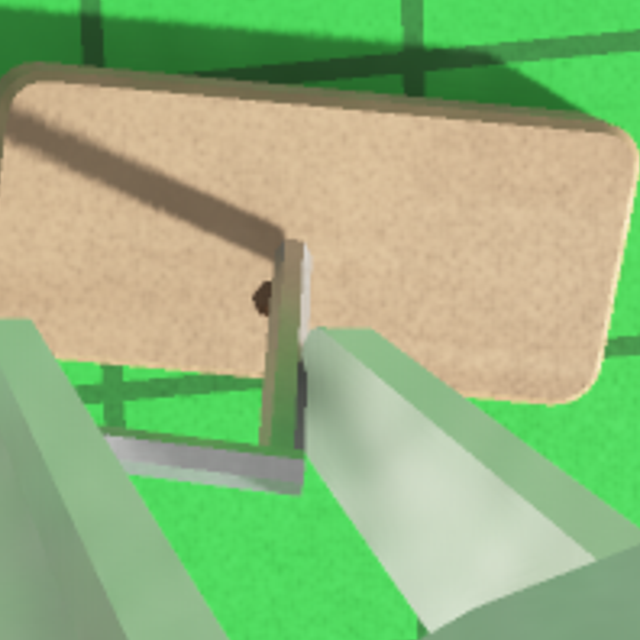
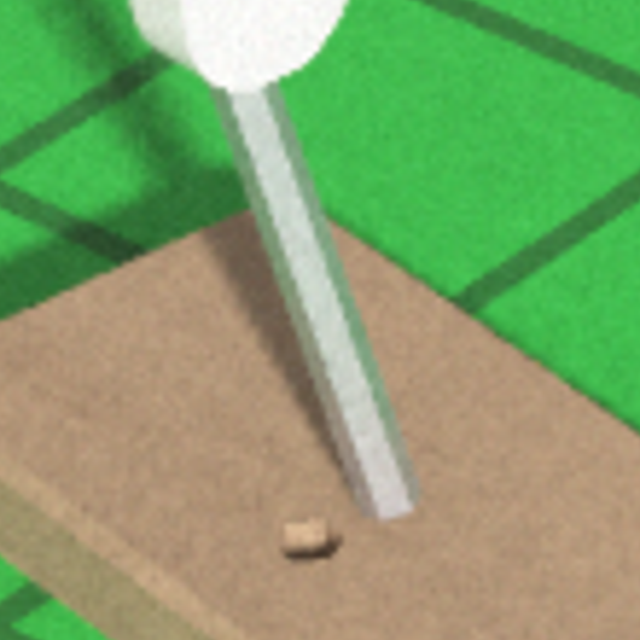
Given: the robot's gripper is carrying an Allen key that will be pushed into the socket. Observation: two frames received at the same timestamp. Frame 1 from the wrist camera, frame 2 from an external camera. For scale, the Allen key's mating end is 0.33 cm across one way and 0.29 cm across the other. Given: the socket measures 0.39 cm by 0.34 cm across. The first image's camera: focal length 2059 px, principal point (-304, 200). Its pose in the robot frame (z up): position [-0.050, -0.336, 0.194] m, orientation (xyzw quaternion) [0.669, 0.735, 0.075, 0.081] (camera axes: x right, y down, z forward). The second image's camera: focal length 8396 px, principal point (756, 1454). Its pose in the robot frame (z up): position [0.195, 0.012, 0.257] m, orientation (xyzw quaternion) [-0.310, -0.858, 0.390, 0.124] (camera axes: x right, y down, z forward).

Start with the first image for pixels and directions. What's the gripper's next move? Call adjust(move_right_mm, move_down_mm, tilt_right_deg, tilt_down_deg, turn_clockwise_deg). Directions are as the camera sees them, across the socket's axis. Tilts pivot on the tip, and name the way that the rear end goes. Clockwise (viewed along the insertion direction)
adjust(-1.6, 4.5, 15, -5, 4)
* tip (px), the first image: (293, 253)
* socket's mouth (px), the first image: (272, 299)
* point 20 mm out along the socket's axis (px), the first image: (332, 361)
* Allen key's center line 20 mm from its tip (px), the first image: (288, 330)
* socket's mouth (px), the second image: (308, 541)
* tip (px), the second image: (393, 507)
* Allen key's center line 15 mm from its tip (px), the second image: (303, 253)
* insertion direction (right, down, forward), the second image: [0.03, 0.75, 0.67]
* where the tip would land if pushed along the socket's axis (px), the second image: (394, 516)
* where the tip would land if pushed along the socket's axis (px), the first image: (291, 252)
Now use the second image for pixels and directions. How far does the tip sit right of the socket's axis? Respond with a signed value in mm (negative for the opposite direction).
4
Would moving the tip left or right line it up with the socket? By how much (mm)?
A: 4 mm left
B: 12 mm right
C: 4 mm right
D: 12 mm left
A
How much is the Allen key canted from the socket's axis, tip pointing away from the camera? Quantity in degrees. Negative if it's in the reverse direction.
-9
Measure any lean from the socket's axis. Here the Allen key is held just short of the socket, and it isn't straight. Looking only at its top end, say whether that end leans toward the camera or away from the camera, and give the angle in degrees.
Away from the camera, 9°
